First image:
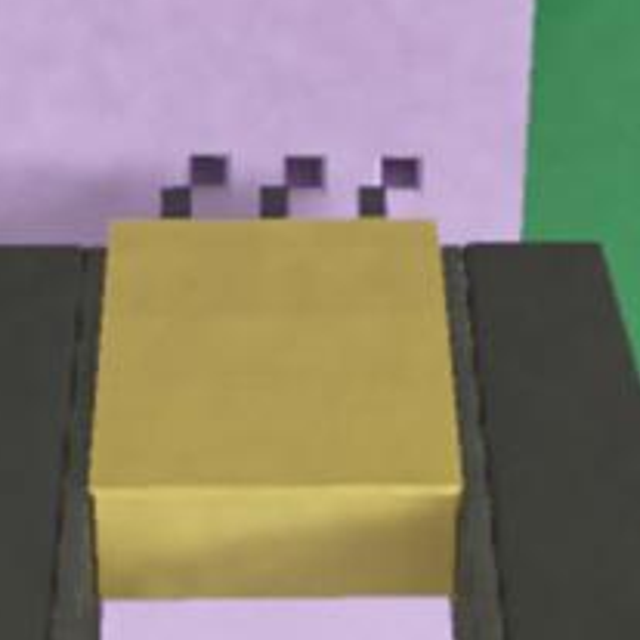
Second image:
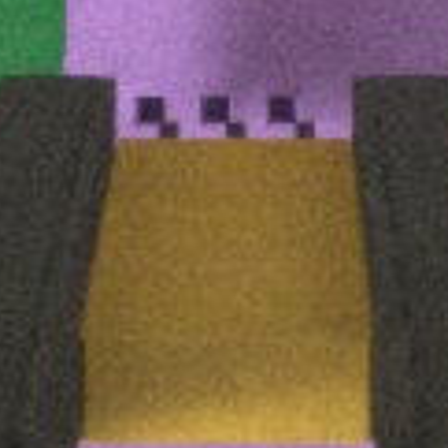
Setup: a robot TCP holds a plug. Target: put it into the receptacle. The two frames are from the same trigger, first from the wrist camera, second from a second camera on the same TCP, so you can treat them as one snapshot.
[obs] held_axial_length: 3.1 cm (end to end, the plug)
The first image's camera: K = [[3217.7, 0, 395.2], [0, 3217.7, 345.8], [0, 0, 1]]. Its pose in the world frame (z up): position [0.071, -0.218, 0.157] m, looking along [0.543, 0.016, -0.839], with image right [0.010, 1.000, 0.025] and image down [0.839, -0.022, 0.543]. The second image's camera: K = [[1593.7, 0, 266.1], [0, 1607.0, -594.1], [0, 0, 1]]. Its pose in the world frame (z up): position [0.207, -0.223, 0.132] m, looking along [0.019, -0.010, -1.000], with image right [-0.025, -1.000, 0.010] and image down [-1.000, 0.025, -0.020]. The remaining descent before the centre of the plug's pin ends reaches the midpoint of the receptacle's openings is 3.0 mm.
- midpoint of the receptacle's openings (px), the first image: (303, 175)
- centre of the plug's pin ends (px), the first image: (273, 198)
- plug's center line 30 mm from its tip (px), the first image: (276, 528)
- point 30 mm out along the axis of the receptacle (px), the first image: (304, 505)
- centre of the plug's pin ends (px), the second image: (236, 132)
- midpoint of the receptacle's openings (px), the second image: (217, 111)
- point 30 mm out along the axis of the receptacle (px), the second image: (206, 330)
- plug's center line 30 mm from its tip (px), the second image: (226, 375)
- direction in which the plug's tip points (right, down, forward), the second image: [0.00, 0.00, 1.00]
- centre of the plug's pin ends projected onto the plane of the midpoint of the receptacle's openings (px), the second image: (237, 115)
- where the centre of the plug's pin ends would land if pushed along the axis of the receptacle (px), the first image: (274, 170)
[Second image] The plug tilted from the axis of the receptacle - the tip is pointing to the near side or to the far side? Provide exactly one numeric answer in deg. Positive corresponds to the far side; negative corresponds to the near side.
-1
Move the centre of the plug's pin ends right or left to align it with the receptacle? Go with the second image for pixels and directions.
left
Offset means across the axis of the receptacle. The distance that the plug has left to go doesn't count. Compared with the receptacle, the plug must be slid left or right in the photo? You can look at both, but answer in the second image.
Left
